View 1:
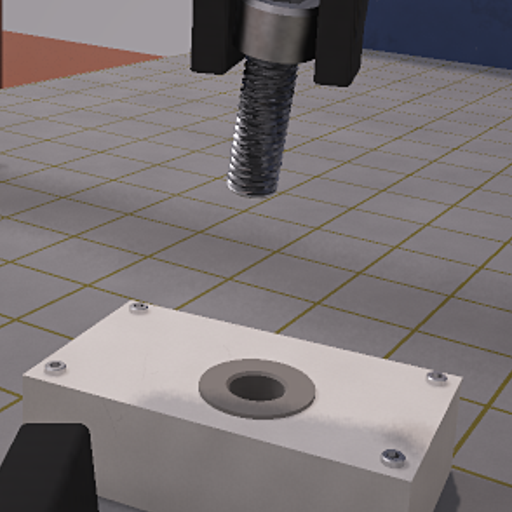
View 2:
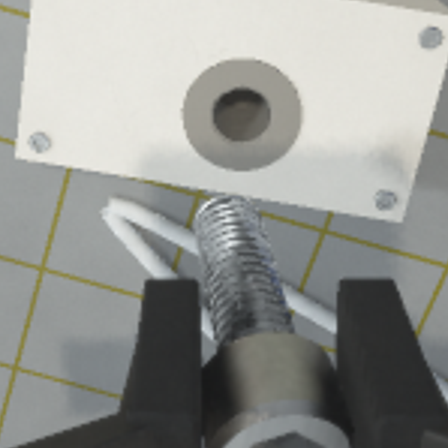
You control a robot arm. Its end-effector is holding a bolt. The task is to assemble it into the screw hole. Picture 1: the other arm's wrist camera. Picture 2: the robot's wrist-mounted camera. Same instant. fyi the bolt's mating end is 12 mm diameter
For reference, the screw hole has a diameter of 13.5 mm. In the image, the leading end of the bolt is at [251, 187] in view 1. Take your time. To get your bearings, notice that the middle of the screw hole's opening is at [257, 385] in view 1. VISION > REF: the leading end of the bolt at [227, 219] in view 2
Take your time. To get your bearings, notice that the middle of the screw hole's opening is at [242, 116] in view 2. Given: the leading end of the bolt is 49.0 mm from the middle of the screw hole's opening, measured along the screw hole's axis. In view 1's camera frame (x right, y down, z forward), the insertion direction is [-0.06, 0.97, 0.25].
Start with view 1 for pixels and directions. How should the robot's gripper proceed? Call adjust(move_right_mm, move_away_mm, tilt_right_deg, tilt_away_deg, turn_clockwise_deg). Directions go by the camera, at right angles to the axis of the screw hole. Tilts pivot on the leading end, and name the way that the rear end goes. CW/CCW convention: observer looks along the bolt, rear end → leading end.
adjust(4.5, -0.9, -5, 11, 0)
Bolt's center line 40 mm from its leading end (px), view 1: [278, 22]
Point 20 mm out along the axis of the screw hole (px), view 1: [262, 308]
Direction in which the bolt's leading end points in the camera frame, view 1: [-0.15, 0.89, 0.43]
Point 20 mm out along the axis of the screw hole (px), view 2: [245, 151]
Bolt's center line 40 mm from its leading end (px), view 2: [274, 418]
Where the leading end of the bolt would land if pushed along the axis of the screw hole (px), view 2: [222, 116]
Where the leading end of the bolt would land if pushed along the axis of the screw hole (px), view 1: [238, 382]
